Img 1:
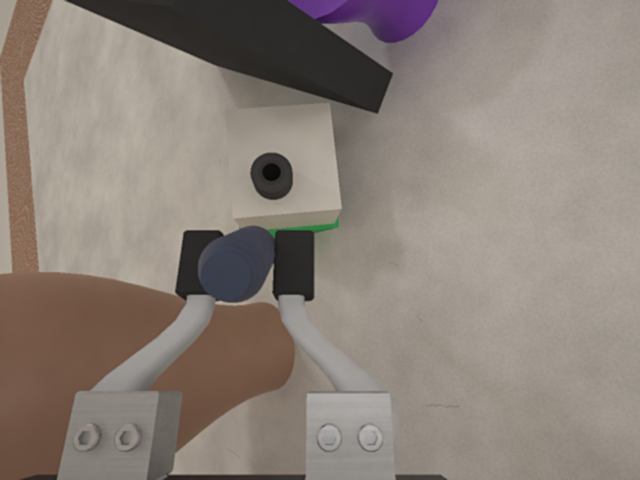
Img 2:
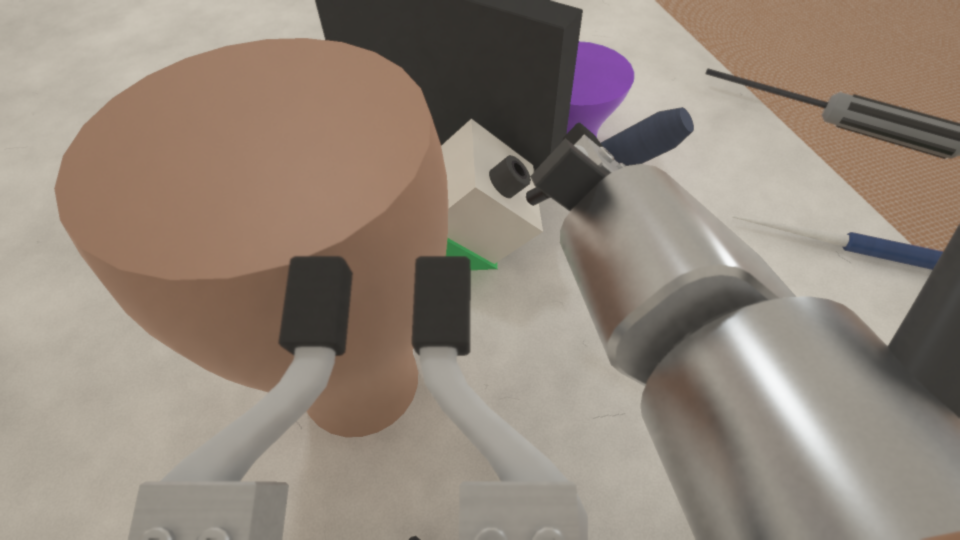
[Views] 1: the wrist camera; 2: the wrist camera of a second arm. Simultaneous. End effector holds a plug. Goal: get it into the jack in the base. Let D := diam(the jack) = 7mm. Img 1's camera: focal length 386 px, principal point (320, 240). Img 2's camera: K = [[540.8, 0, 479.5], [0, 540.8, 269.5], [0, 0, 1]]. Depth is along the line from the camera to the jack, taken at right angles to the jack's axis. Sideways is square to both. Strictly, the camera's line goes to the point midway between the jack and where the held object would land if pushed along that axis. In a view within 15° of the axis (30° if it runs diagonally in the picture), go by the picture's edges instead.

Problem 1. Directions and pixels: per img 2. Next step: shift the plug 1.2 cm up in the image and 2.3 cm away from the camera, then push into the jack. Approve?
Not yet. Tilt the plug's tail end 6.8° up in the image and 11.9° away from the camera, pivoting on its tip. Then make that move, and guide it straight in.
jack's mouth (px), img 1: (271, 172)
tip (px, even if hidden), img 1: (263, 238)
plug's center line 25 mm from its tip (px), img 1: (255, 247)
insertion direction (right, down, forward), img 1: [-0.06, 0.14, 0.99]
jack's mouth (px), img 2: (519, 169)
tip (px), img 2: (529, 199)
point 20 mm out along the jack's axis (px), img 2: (554, 142)
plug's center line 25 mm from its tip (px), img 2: (578, 174)
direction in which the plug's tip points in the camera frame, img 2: [-0.66, 0.27, 0.70]
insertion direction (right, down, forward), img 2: [-0.69, 0.46, 0.56]
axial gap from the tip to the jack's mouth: 0.7 cm
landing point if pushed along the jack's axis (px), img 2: (517, 207)
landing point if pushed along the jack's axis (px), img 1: (265, 241)
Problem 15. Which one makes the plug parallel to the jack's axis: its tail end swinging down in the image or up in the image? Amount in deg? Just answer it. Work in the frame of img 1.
13.7° up
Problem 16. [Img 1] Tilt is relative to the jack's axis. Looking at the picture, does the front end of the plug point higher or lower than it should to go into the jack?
higher
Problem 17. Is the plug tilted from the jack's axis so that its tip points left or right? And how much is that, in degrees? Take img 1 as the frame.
0.5° right
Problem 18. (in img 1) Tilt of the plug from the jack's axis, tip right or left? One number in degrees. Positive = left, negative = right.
-0.5
